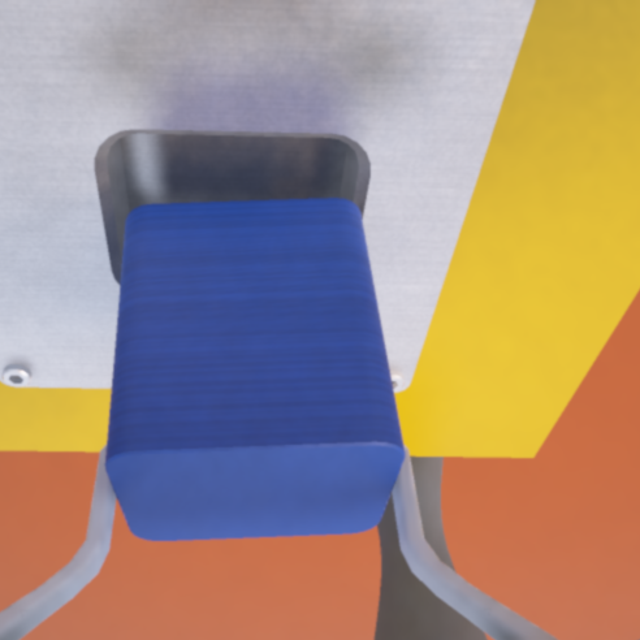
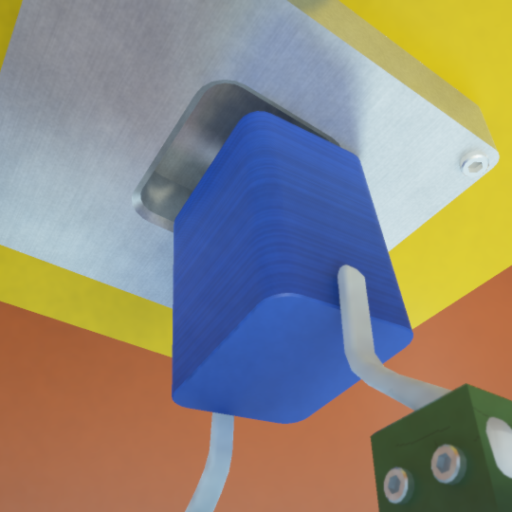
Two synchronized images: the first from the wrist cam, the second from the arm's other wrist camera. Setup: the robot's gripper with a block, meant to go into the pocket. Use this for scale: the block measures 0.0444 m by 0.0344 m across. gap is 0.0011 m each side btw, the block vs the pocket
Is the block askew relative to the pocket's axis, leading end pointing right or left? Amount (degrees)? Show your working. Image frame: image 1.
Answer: Leading end at (244, 265)
50 mm back along its center line: (255, 490)
If it were straight, that would be at (243, 476)
The difference has a component of 12.5 px right
At about 6.24 px/mm, that's 12.5 / 6.24 = 2.0 mm
Its tail end leans asin(2.0 / 50) = 2° that way, so its leading end points left
Final answer: Left, 2 degrees

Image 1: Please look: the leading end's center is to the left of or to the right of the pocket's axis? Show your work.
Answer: Leading end at (244, 265), pocket at (232, 226)
Gap along the axis ≈ 2.5 mm
Pushed straight in, it lands at (244, 257)
Its miss has a component of 12.3 px right
Scale that way ≈ 4.98 px/mm
Offset = 12.3 / 4.98 = 2.5 mm
Final answer: Right

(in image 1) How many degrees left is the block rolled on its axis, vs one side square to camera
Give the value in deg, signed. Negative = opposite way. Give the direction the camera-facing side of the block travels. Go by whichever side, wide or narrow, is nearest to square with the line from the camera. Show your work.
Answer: Across its leading end, its midline runs from (134, 269) to (353, 261)
Square to the camera, that would run from (135, 270) to (353, 260)
So it's rolled about 1° right
Final answer: -1

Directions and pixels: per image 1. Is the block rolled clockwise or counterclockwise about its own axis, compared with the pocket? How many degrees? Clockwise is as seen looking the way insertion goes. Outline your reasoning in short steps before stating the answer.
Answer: Across its leading end, its midline runs from (134, 269) to (353, 261)
Matched to the pocket, that would run from (134, 266) to (352, 264)
So it's rolled about 2° counterclockwise
Final answer: Counterclockwise, 2 degrees

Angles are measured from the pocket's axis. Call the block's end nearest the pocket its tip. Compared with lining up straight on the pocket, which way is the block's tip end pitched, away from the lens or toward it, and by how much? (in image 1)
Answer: Toward the lens, 6°

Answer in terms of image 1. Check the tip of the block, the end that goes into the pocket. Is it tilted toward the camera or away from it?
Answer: Toward the camera

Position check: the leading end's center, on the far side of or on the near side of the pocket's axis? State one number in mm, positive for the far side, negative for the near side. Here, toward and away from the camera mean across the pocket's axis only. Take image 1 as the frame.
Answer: 7.8
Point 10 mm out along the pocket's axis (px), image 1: (231, 259)
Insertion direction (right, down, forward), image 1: [0.00, -0.78, 0.63]
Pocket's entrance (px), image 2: (233, 183)
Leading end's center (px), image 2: (264, 196)
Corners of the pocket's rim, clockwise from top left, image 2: (216, 77), (346, 155), (246, 259), (131, 208)
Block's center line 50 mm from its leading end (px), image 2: (286, 365)
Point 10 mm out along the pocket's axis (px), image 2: (231, 209)
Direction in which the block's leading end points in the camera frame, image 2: [-0.10, -0.79, 0.61]
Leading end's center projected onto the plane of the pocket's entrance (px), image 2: (264, 190)
